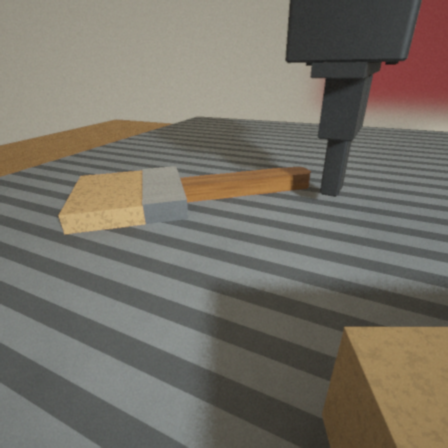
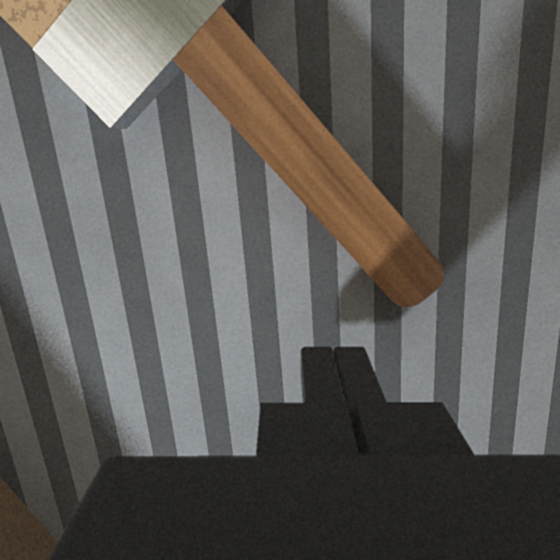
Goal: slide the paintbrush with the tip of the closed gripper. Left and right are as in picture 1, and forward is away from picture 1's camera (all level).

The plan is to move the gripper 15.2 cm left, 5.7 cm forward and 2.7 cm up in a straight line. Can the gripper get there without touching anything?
Yes.
